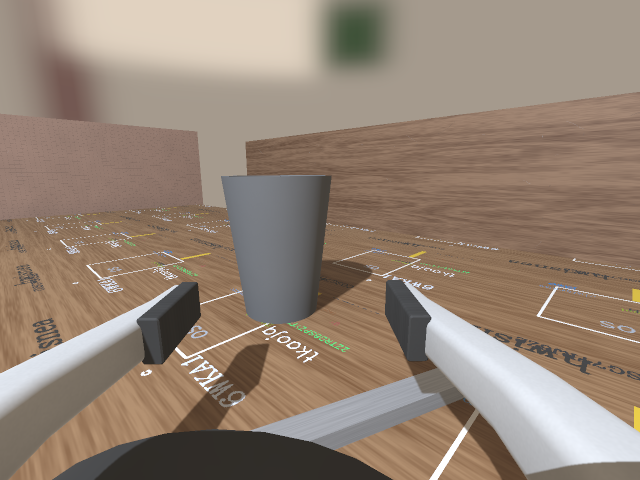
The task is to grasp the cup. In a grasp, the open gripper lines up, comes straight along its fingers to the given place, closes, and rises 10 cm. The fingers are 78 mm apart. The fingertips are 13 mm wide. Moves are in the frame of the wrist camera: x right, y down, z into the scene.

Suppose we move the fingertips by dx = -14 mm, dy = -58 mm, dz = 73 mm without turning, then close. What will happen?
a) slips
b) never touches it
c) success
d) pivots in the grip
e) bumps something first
c
